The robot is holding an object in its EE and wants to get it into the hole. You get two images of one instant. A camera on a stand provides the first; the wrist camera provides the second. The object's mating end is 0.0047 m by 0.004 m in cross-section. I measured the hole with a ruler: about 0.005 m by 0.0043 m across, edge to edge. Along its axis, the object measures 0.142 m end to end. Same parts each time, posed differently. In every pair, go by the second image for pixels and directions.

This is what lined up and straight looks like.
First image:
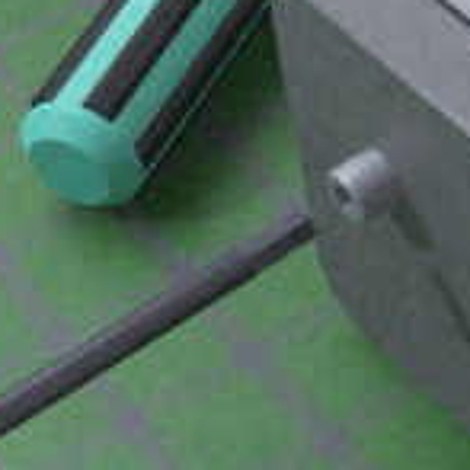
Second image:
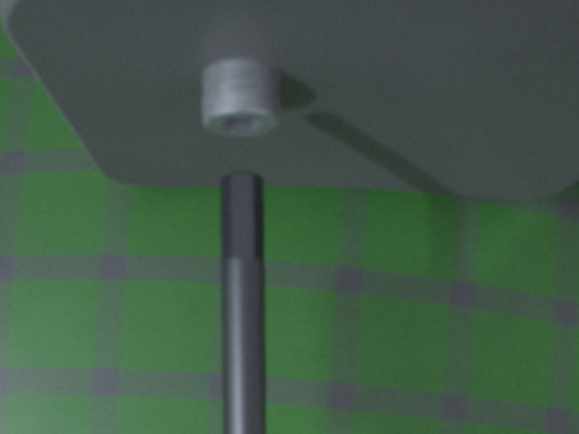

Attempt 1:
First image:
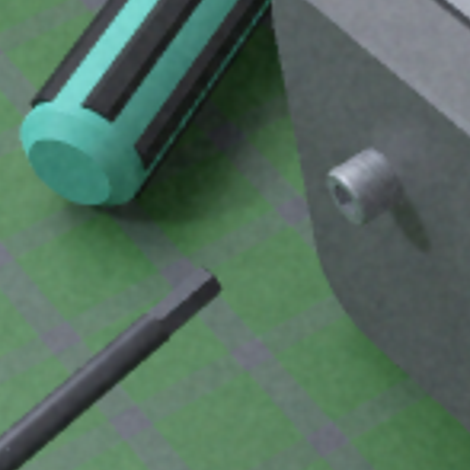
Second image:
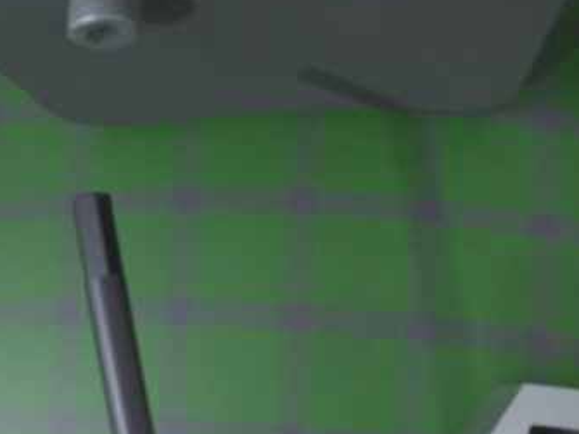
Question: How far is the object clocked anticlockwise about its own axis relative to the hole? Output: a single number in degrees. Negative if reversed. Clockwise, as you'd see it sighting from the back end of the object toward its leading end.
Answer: 0
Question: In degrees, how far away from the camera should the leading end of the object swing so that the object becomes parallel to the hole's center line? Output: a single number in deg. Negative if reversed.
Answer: -3
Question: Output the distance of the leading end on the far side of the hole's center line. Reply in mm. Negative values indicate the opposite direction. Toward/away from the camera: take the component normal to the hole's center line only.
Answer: +2
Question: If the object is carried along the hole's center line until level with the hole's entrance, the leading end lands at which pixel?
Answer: x=95, y=40

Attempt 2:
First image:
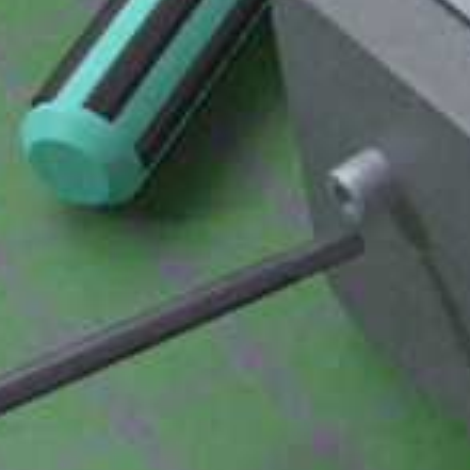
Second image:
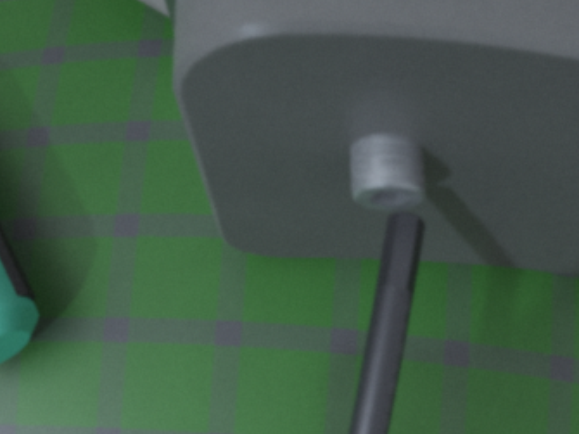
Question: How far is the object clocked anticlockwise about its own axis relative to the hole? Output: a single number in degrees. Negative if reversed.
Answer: +2
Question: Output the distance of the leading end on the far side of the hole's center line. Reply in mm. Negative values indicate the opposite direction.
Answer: +5
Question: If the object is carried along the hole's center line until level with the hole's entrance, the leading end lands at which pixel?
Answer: x=407, y=213
